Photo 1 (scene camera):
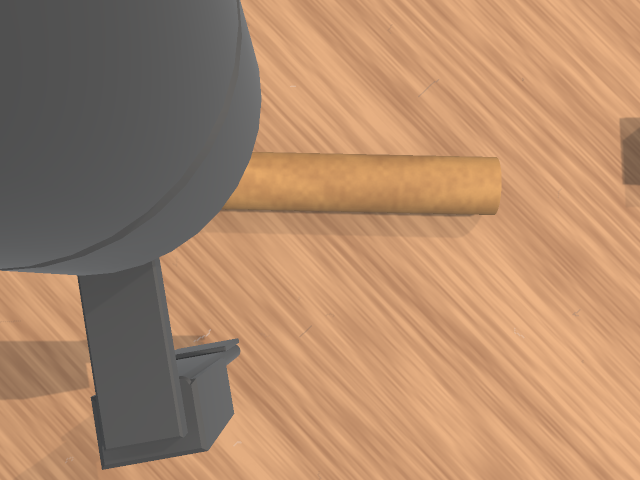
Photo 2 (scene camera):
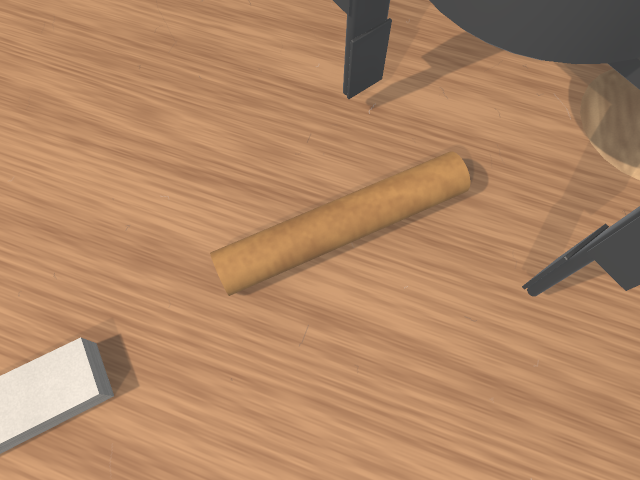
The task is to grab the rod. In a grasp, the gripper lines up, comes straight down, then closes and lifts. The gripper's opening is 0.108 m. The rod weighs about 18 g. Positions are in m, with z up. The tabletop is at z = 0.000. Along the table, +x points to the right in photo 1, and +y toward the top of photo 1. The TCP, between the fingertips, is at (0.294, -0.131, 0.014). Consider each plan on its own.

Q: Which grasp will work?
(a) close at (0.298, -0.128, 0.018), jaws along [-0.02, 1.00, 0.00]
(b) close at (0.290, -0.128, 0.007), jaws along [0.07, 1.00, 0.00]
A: (b)
